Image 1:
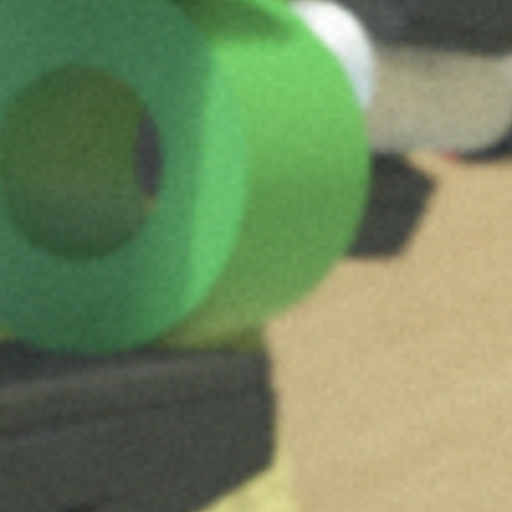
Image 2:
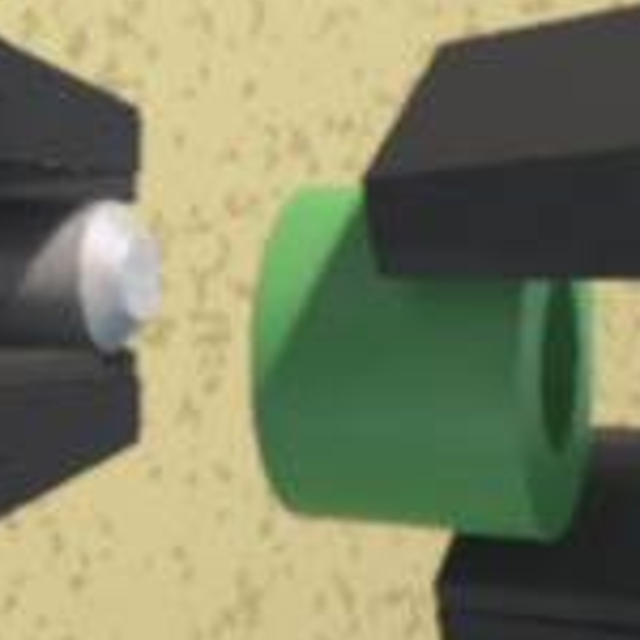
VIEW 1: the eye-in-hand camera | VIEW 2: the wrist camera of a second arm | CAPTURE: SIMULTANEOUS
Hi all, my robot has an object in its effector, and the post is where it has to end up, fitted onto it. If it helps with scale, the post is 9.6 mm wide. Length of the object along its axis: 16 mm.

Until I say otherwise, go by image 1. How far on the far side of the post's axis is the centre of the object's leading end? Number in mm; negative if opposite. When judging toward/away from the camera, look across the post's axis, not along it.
+0.1
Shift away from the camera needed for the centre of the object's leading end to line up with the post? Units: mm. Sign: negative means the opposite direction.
-0.1
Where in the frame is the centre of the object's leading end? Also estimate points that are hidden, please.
(211, 156)
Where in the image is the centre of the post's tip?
(290, 76)
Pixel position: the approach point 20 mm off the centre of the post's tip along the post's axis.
(133, 67)
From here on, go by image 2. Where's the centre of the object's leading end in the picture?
(305, 350)
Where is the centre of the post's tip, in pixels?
(141, 276)
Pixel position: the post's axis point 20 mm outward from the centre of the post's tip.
(452, 279)
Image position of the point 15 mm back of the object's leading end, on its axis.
(549, 360)
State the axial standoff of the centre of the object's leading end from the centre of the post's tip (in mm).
10.1 mm
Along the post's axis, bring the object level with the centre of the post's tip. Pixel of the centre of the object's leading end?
(155, 346)
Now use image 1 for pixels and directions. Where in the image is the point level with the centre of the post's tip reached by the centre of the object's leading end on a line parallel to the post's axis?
(286, 156)
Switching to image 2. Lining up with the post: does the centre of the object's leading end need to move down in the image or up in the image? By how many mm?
up, 4.5 mm
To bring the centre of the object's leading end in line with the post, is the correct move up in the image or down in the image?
up
